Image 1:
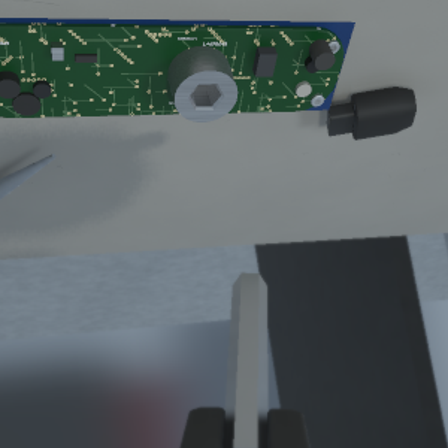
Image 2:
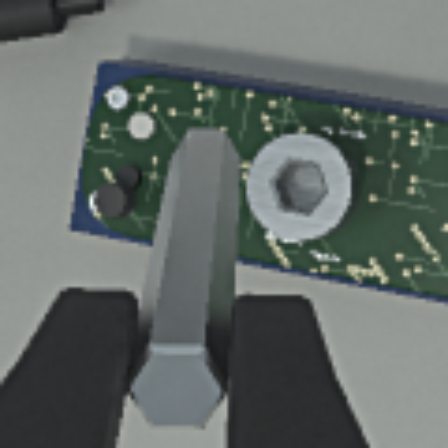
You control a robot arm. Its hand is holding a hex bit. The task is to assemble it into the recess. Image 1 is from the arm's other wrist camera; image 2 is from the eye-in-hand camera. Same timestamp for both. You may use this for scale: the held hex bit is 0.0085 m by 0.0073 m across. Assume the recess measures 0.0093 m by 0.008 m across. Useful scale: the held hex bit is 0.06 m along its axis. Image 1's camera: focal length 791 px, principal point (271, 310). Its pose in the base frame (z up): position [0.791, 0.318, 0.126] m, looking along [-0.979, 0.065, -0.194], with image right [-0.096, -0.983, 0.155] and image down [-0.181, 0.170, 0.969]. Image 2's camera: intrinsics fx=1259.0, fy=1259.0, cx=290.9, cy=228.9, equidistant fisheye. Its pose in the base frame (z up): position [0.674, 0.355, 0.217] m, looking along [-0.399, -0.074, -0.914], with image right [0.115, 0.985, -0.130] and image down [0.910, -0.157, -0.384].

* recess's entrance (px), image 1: (206, 97)
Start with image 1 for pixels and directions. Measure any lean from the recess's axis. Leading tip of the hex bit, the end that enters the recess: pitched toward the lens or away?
Away
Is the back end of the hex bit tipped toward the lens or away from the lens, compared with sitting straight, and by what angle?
Toward the lens, 23.3°
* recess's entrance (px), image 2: (298, 186)
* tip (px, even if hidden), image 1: (249, 284)
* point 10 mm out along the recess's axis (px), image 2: (286, 184)
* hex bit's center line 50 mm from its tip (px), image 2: (183, 334)
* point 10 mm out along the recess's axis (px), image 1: (213, 120)
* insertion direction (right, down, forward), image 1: [-0.24, -0.80, 0.54]
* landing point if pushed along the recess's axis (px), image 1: (196, 102)
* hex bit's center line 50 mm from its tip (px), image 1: (246, 426)
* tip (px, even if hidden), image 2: (206, 156)
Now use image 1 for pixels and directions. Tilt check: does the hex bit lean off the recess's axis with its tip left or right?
right
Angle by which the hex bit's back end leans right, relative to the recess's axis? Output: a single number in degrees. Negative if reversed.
-9.4
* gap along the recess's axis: 67 mm
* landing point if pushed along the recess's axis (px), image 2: (314, 180)
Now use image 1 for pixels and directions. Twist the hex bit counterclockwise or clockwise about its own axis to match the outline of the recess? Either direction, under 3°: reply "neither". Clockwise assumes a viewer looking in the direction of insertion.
clockwise
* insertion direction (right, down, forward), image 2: [0.21, 0.00, 0.98]
